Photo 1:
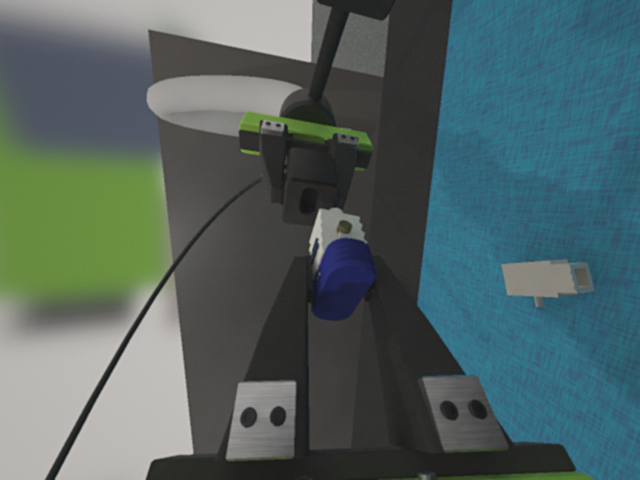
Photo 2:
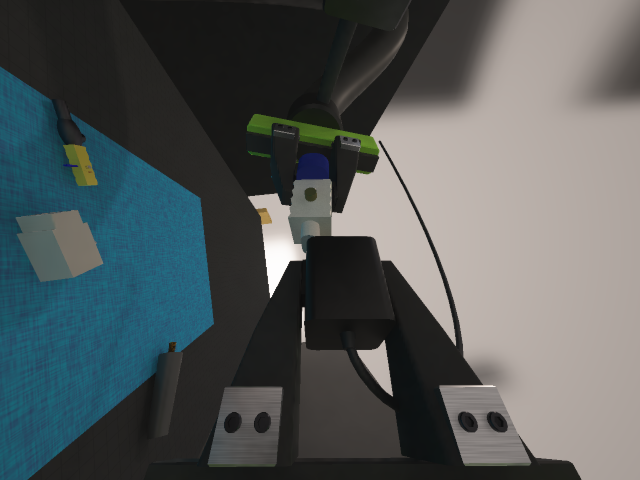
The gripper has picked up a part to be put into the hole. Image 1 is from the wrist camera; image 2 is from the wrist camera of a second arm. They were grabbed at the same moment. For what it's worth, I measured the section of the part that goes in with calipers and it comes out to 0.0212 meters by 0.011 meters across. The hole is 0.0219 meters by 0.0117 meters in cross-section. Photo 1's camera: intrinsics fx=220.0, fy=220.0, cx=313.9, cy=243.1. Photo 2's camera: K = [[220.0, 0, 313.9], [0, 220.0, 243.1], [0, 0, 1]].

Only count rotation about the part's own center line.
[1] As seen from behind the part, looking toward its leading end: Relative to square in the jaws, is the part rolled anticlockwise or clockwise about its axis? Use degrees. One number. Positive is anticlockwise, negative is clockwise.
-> -14

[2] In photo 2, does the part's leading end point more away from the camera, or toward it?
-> Toward

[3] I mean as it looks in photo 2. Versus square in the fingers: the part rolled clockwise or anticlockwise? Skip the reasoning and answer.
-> Anticlockwise

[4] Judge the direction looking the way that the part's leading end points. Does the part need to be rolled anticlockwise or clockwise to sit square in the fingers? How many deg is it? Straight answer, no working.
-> Anticlockwise, 14 degrees

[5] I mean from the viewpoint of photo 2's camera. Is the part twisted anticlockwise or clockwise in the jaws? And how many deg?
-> Anticlockwise, 14 degrees
